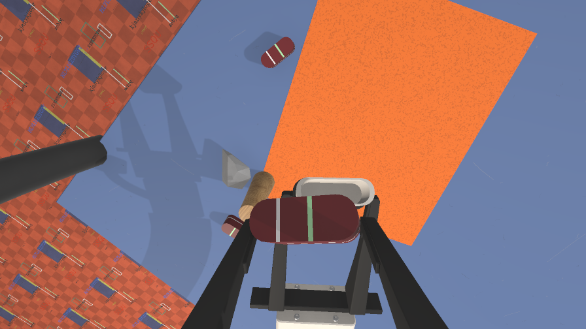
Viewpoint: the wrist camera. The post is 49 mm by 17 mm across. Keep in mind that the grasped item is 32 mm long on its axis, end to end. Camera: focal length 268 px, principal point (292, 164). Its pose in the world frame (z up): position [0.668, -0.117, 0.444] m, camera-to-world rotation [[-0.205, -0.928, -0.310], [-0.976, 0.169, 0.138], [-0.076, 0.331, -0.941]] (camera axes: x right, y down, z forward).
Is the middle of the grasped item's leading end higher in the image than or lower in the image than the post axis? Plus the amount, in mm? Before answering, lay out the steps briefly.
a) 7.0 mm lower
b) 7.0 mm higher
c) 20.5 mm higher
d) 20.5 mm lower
Leading end at (313, 225), post at (335, 191)
Gap along the axis ≈ 7.7 mm
Pushed straight on, it lands at (312, 224)
Its miss has a component of 33.4 px down in the image
Scale that way ≈ 1.63 px/mm
Offset = 33.4 / 1.63 = 20.5 mm
Answer: d
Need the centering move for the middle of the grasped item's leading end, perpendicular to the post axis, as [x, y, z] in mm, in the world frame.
[14.7, -16.9, -11.1]
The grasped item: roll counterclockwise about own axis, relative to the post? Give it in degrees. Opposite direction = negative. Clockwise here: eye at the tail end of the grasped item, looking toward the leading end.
3
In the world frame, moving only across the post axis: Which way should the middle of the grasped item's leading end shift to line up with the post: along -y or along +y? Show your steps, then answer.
Move right ≈ 14.4 mm, along [-0.20, -0.98, -0.07]
Move down in the image ≈ -20.5 mm, along [-0.86, 0.14, 0.49]
y: 14.4 × -0.98 + -20.5 × 0.14 = -17.0 mm
Answer: -y
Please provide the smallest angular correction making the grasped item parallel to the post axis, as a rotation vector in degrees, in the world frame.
[11, -10, -8]
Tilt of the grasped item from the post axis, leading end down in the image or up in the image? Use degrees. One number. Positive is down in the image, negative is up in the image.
8
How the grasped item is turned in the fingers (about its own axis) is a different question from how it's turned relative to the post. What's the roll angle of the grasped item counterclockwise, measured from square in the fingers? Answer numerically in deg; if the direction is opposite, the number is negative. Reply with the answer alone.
0
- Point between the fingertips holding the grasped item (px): (309, 221)
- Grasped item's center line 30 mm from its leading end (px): (301, 218)
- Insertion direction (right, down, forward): [0.00, 0.18, 0.98]
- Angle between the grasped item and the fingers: 41°
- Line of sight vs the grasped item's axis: 12°
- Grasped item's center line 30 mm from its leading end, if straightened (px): (318, 228)
